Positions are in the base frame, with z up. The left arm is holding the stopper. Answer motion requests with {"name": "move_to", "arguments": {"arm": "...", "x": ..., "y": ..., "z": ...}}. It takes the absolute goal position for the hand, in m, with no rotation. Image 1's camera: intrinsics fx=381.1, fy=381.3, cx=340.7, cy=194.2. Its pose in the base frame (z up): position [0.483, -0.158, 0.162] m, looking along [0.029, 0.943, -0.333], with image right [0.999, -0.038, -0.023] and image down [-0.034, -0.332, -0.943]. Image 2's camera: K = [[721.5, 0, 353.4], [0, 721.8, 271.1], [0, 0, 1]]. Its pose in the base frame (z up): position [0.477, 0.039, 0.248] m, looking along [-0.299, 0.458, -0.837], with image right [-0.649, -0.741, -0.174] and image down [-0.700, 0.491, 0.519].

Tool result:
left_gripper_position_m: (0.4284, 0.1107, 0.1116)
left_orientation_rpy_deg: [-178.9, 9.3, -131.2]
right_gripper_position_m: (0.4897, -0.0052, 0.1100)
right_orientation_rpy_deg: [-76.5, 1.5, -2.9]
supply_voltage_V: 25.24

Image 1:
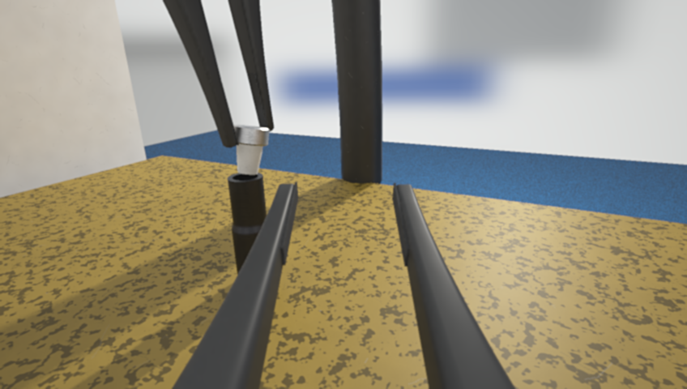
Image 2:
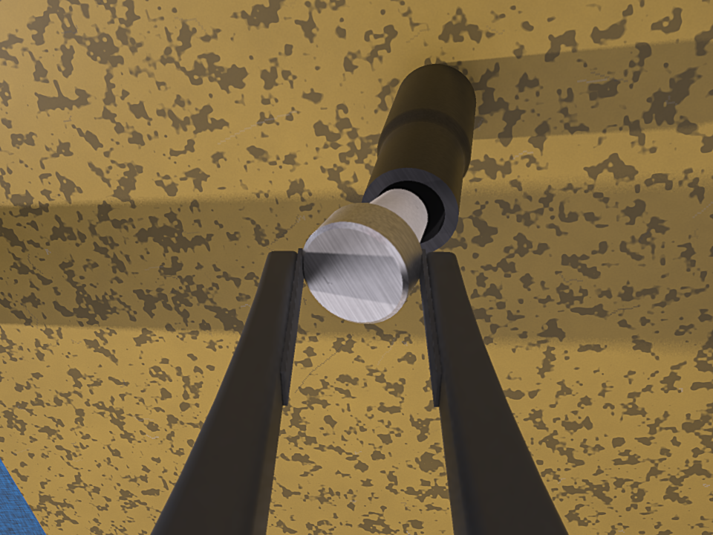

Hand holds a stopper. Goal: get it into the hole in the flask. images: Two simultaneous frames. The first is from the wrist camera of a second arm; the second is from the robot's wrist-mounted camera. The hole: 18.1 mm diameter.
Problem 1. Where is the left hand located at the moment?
(0.4284, 0.1107, 0.1116)
